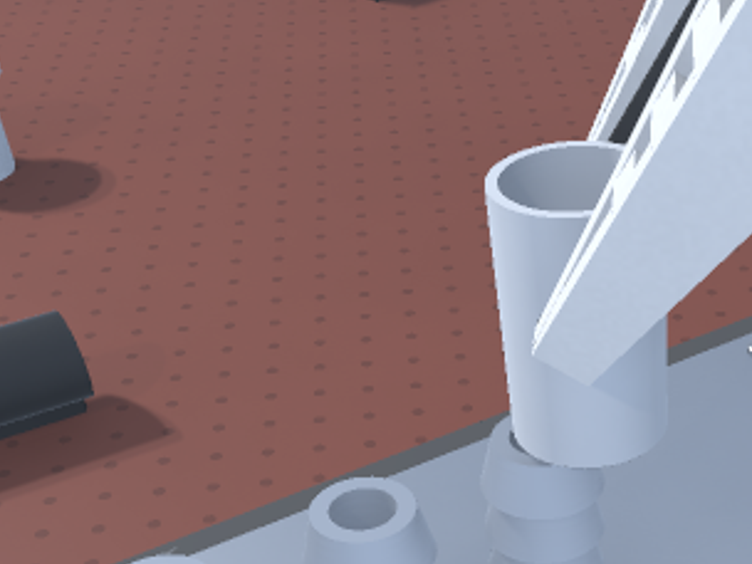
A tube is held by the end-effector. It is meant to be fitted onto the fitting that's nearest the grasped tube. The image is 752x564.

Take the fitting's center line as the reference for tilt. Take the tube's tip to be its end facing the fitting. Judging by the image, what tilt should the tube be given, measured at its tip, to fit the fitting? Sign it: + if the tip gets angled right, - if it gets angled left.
-3°

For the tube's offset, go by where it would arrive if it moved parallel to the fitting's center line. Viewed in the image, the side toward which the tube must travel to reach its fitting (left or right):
Left

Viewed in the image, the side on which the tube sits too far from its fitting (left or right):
Right
